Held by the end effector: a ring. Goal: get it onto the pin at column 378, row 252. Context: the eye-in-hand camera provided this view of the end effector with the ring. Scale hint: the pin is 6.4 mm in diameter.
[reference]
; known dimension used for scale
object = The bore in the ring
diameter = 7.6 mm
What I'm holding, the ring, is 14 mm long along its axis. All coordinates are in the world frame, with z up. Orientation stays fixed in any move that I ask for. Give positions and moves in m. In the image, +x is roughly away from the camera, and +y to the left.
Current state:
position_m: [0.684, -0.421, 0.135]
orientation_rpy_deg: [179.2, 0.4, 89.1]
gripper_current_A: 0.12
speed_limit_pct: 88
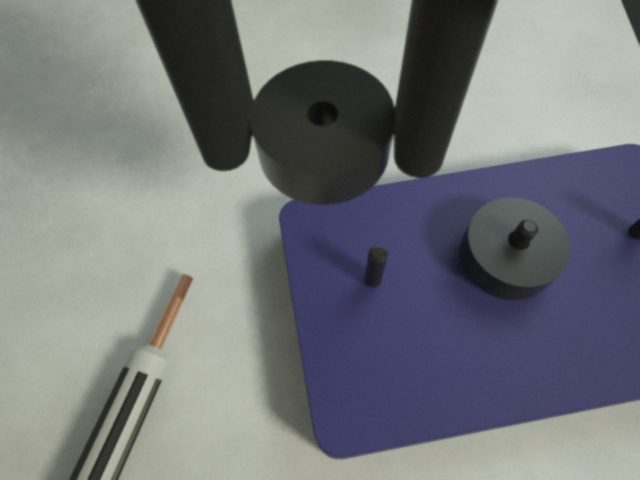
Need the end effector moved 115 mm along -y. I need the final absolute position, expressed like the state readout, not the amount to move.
[0.684, -0.536, 0.135]
